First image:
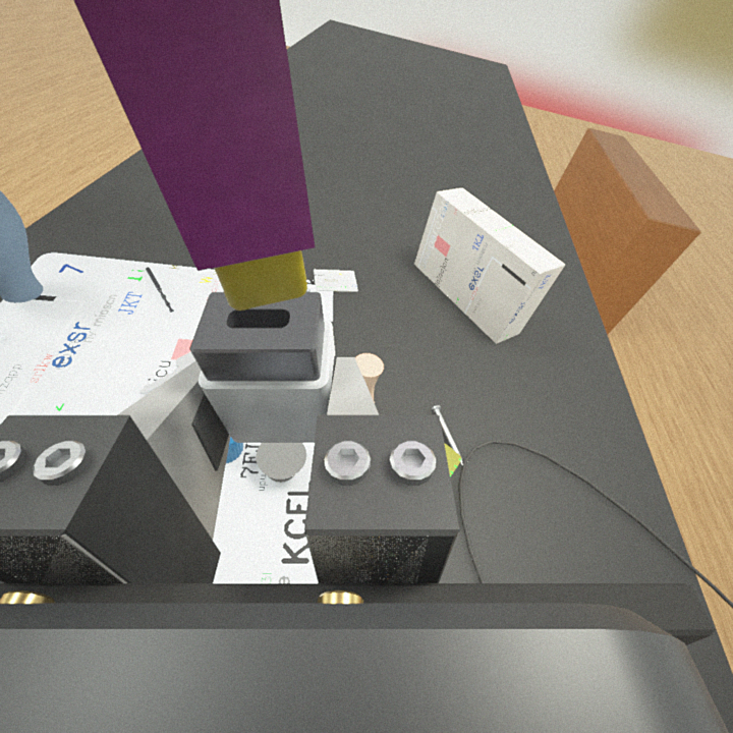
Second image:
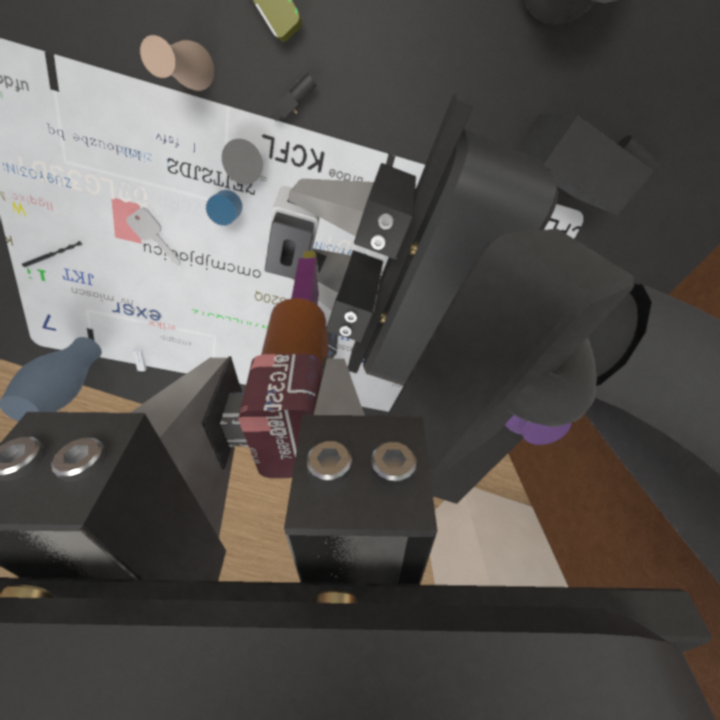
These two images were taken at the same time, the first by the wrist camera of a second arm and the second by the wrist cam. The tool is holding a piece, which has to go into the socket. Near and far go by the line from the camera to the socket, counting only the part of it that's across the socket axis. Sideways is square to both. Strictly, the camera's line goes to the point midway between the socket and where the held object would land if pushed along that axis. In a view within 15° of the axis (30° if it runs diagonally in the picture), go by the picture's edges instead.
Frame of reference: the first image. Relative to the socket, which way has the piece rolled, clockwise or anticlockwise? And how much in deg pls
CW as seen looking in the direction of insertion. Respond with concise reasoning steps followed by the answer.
Across its tip, its midline runs from (230,301) to (305,285)
Matched to the socket, that would run from (231,294) to (305,293)
So it's rolled about 17° anticlockwise
Answer: 17° anticlockwise

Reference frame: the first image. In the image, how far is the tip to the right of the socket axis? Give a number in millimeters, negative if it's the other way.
2.6

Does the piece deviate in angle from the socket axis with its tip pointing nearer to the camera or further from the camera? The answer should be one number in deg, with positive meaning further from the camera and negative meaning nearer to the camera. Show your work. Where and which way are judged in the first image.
If it were straight, the piece would be seen about 49° from end-on
It's seen about 49° from end-on
Its rear end leans 49 - 49 = 0°
Answer: 0

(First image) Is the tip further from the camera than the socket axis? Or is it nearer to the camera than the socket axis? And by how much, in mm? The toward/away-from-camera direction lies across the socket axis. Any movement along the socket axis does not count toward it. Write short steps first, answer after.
The first image: tip at (268,293), socket at (258,318)
The second image: tip at (310,264), socket at (287,253)
Let g be the gap along the axis, d the offset away from the first image's camera, and s the offset to the right in the first image
s ≈ 2.6 mm
In the first image it looks 3.0 mm out along the axis: 0.72 g + 0.69 d - 0.02 s = 3.0
In the second image it looks 8.7 mm across the axis (right is positive): -0.92 d - 0.39 s = 8.7
Solving: g = 14.4 mm, d = -10.6 mm
Answer: 10.6 mm nearer
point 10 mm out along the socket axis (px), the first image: (245,275)
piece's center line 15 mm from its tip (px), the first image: (239,191)
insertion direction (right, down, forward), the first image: [0.00, 0.61, 0.80]
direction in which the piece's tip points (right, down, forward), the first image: [0.01, 0.60, 0.80]
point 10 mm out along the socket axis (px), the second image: (284,266)
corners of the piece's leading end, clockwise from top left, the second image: (303,250), (315,250), (318,277), (306,277)
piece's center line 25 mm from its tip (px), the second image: (304,306)
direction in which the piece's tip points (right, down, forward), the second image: [-0.02, -0.70, 0.71]
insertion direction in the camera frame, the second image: [-0.01, -0.69, 0.72]
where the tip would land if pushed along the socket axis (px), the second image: (313,245)
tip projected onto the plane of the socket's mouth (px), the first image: (285,356)

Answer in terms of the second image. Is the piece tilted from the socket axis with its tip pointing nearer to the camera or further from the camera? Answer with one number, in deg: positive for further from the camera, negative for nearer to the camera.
-1
